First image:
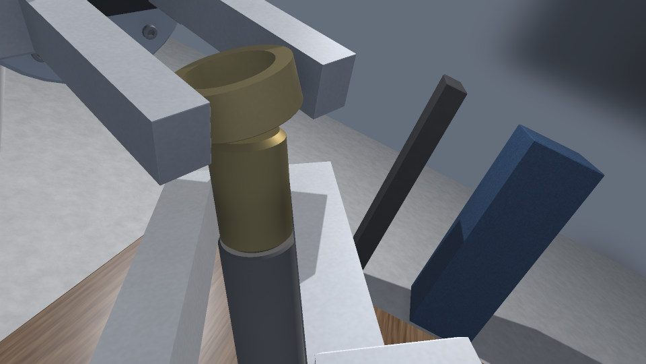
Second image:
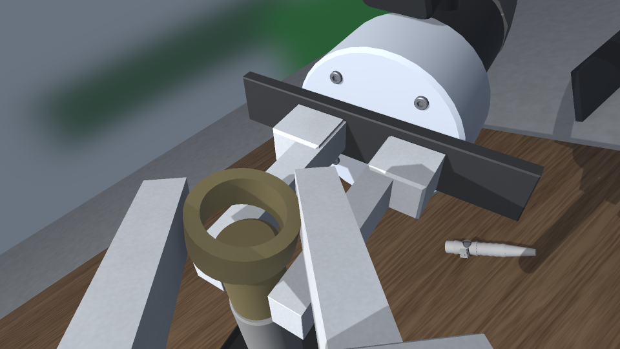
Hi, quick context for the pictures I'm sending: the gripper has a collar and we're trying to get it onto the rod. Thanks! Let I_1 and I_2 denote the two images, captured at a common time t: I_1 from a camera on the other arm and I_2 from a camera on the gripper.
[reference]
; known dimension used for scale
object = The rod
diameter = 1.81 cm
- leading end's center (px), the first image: x=242, y=112
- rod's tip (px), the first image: x=245, y=131
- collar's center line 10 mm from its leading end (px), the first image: x=228, y=68
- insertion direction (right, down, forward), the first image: [0.03, 0.89, 0.45]
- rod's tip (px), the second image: x=245, y=243
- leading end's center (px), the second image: x=242, y=235
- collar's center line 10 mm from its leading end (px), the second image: x=244, y=210
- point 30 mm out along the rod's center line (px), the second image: x=221, y=160
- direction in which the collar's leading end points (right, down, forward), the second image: [-0.16, 0.68, 0.71]
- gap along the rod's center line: 4.2 mm
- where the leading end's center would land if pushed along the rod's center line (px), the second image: x=245, y=244
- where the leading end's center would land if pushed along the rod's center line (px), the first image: x=244, y=130
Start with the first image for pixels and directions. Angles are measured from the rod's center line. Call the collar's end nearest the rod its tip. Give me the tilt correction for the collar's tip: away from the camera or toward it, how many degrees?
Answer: Toward the camera, 6°
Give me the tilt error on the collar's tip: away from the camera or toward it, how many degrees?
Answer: Away from the camera, 6°
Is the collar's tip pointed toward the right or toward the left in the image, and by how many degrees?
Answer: Toward the right, 11°
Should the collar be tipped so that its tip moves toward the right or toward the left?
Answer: Its tip should move toward the left.
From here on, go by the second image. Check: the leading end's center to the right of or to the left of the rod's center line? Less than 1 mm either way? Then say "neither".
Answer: neither
